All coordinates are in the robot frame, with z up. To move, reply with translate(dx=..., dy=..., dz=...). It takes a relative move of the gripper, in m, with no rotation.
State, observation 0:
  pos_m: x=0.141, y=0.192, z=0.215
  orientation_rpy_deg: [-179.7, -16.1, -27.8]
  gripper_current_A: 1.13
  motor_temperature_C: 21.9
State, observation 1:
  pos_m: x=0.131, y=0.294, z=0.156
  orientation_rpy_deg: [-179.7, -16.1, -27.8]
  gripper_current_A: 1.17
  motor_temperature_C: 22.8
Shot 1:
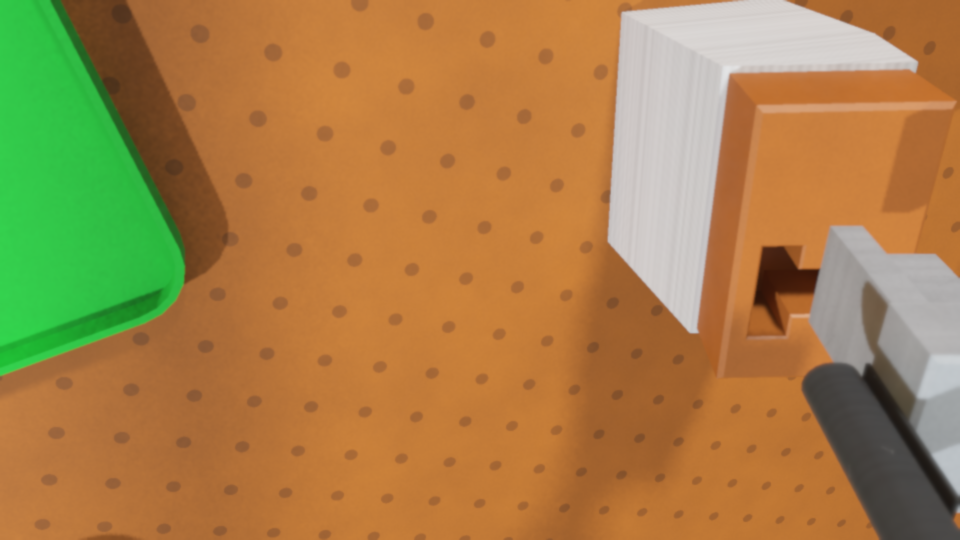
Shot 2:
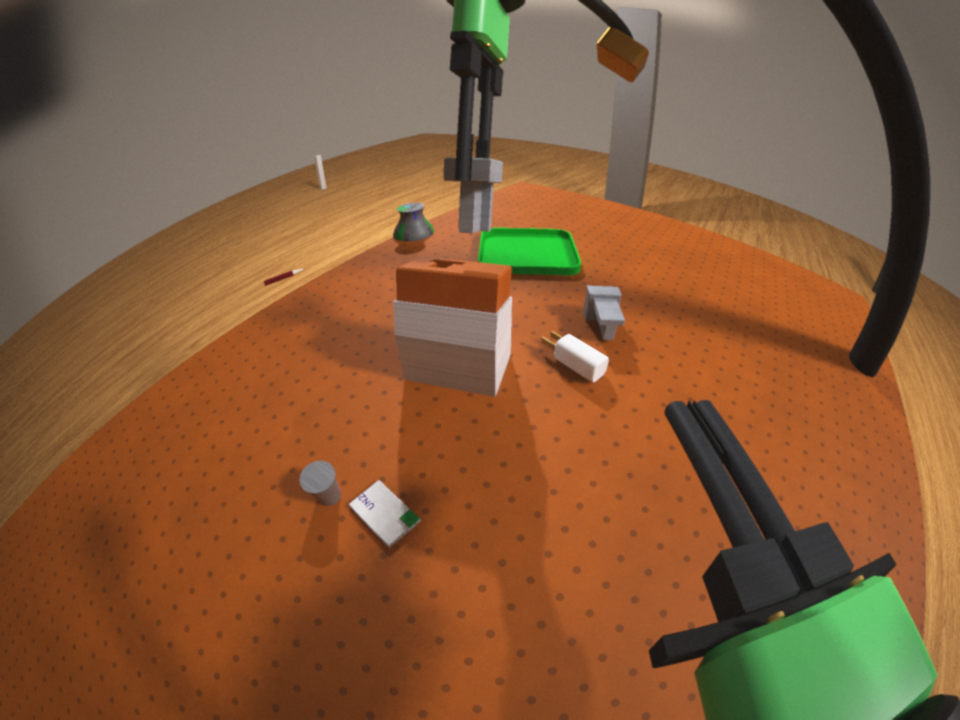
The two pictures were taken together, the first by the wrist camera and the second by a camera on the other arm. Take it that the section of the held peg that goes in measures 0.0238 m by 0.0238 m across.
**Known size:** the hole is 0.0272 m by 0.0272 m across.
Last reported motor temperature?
22.8 C

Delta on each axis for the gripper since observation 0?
x=-0.010, y=0.102, z=-0.059

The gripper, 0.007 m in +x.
translate(dx=0.007, dy=0.000, dz=0.000)
